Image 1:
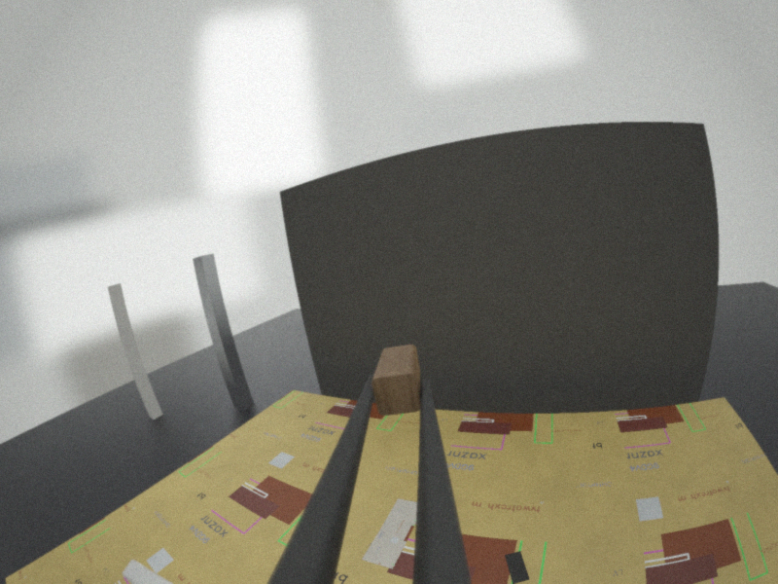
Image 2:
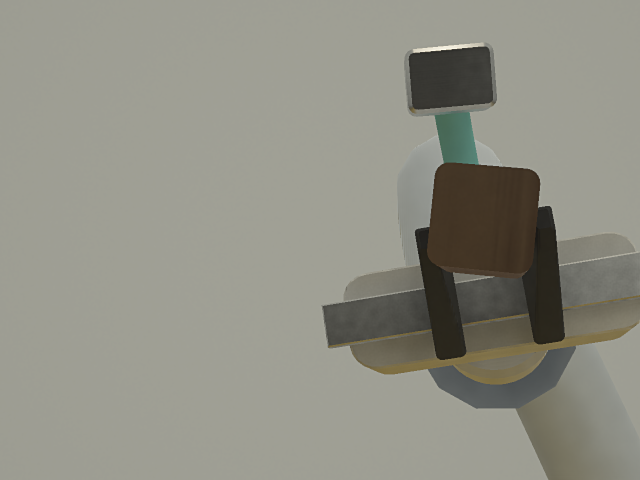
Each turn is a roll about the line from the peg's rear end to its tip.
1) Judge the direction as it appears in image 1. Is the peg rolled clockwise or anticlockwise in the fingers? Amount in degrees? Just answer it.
anticlockwise, 16 deg
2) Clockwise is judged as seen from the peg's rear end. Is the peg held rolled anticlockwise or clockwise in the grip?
anticlockwise
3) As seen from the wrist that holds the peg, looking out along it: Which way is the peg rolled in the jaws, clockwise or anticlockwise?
anticlockwise
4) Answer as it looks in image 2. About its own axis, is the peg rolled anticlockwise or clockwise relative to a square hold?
clockwise
